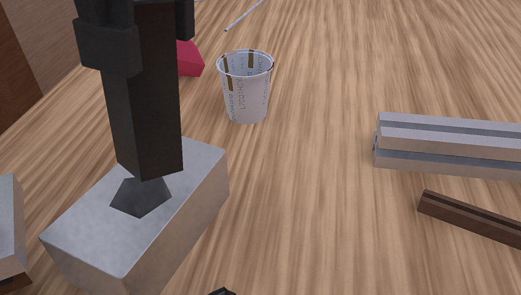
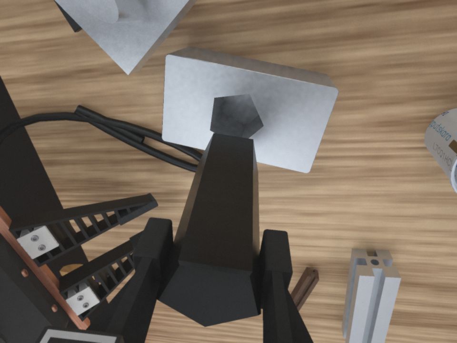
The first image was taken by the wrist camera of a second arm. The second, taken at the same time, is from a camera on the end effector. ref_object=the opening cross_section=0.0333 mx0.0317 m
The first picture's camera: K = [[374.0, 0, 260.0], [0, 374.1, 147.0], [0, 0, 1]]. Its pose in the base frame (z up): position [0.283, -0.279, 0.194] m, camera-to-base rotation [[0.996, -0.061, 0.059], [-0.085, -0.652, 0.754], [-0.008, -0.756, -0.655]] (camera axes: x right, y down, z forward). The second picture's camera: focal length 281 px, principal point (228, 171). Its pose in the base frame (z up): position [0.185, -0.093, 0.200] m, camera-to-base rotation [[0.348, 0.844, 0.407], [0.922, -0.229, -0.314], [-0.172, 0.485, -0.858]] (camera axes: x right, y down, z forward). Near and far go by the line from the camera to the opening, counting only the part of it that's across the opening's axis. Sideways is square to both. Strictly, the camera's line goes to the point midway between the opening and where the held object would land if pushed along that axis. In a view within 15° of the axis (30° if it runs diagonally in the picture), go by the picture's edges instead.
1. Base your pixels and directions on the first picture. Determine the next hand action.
Swing the held peg's back end 6 deg left, pivoting on its leading end. Turn it 17 deg counterclockwise, as seen from its back end. Shift the held peg 11 mm left and 7 mm to the far side. Then slide it straight in.
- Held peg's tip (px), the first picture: (153, 160)
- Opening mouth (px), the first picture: (141, 194)
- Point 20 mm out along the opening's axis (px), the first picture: (133, 167)
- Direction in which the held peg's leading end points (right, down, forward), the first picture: [-0.08, 0.80, 0.60]
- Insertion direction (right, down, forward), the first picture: [0.01, 0.76, 0.65]
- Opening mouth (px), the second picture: (235, 119)
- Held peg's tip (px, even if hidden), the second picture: (229, 158)
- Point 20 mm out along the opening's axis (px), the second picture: (229, 131)
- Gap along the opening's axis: 27 mm
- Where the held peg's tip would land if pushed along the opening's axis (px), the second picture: (237, 139)
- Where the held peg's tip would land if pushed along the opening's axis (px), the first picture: (163, 196)
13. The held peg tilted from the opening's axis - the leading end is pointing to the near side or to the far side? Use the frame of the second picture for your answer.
Near side
